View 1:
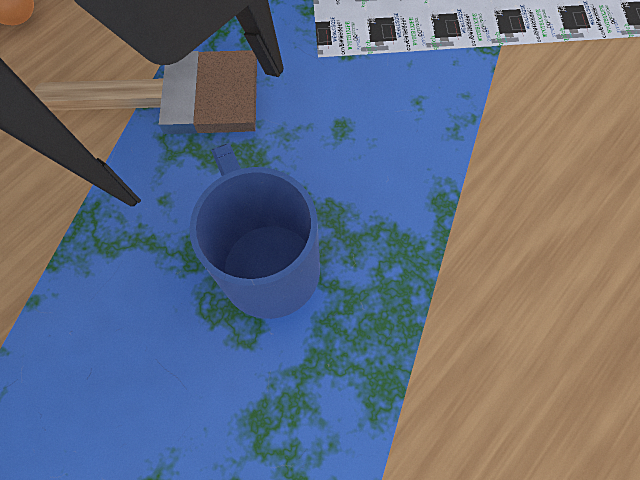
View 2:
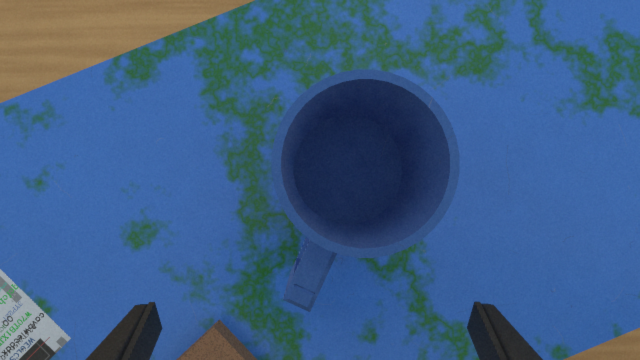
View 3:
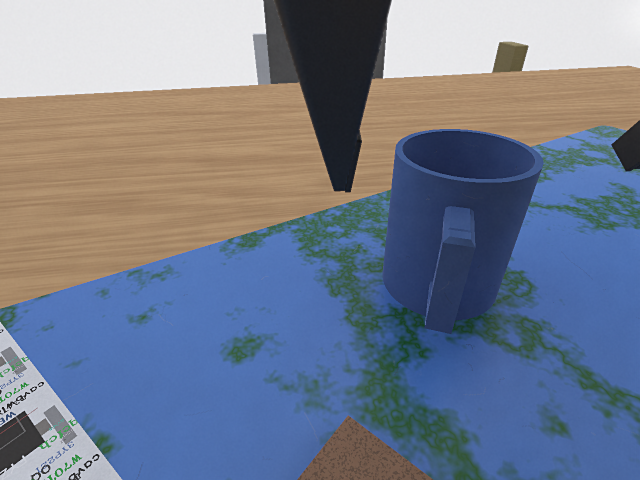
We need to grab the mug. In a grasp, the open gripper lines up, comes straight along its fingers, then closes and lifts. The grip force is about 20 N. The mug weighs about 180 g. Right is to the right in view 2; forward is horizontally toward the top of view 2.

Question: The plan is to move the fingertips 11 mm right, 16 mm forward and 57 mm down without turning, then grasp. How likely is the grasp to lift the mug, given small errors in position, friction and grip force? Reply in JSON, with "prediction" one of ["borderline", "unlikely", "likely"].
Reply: {"prediction": "likely"}

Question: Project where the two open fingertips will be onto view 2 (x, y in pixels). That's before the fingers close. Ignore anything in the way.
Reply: [230, 239] and [444, 239]

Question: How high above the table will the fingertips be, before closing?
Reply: 41 mm

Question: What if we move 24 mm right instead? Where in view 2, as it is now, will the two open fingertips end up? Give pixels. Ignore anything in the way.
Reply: [233, 314] and [542, 313]

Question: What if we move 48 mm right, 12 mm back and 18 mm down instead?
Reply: [308, 330] and [577, 330]

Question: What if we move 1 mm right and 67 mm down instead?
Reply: [214, 268] and [418, 268]

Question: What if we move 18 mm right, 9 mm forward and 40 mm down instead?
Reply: [239, 260] and [474, 260]

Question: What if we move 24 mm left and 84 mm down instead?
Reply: [177, 261] and [364, 261]
